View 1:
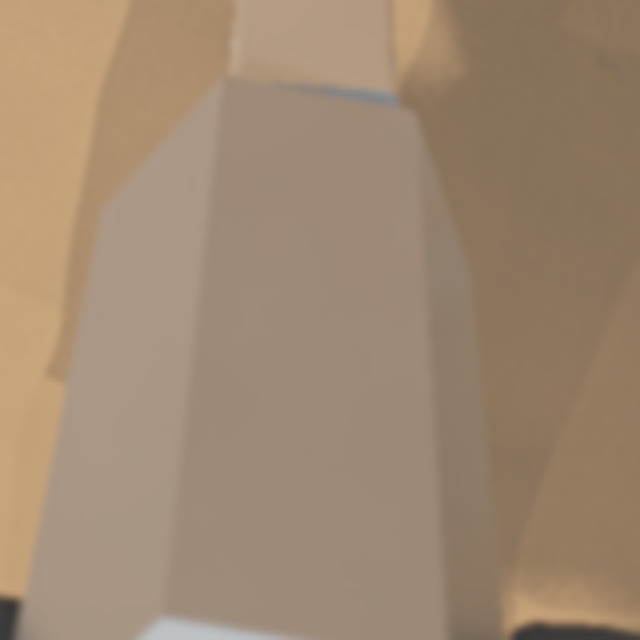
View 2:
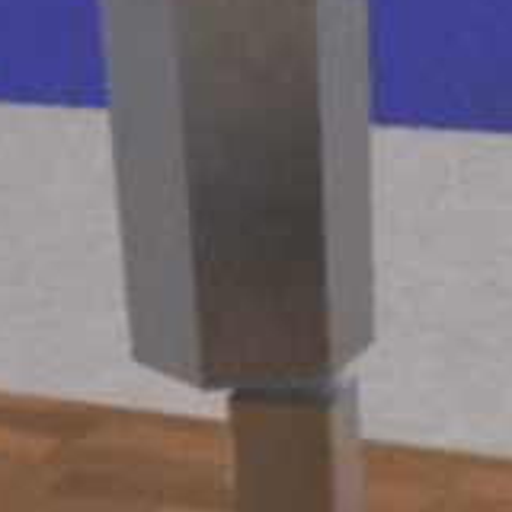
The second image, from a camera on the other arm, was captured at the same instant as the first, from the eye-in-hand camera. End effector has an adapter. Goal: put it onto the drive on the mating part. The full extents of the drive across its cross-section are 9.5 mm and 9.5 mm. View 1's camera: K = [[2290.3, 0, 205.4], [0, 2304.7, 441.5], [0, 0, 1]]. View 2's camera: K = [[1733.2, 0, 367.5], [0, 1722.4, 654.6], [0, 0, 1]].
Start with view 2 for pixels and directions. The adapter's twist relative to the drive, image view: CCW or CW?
CW
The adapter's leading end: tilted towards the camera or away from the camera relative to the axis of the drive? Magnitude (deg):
0°
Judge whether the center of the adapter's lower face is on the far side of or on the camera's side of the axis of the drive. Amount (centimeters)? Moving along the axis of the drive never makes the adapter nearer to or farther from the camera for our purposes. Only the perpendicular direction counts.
0.18 cm to the far side
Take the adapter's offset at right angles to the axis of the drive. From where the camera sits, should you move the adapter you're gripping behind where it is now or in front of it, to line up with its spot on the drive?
In front
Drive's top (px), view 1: [306, 163]
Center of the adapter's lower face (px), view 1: [287, 239]
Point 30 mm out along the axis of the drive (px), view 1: [297, 448]
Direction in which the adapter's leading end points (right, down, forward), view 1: [0.05, -0.53, 0.84]
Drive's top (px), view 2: [293, 385]
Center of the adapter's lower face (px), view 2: [254, 353]
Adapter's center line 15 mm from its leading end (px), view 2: [244, 179]
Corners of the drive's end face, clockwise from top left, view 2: [256, 365], [359, 371], [331, 407], [223, 400]
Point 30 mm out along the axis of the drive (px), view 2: [275, 22]
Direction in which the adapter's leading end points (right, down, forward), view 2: [0.02, 0.88, 0.47]
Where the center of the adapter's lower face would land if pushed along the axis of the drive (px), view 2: [256, 380]
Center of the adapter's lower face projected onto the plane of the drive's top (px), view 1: [288, 219]
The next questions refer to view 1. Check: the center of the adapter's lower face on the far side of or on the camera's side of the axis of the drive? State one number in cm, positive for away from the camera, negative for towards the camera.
0.35
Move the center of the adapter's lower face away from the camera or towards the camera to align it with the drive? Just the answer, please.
Towards
